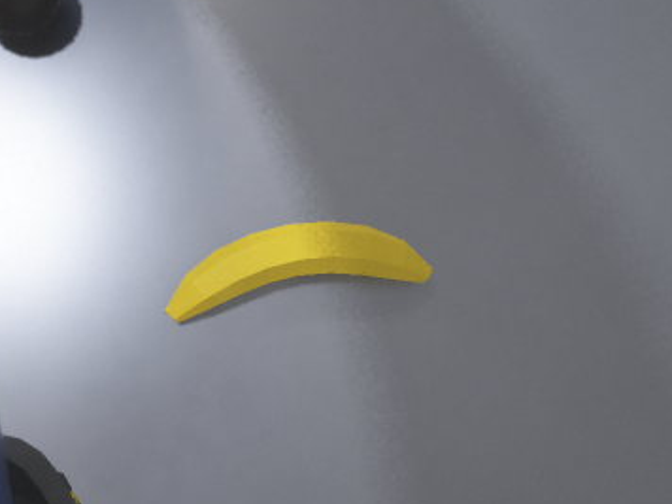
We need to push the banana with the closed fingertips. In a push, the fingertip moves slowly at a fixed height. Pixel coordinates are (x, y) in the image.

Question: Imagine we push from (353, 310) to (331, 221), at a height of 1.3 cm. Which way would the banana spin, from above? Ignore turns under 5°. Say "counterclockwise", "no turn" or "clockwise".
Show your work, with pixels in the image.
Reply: In the image, it goes mostly up.
The center of mass is at (295, 260).
The push's line passes right of the center of mass.
Pushing up, right of the center of mass, turns it counterclockwise.
Answer: counterclockwise
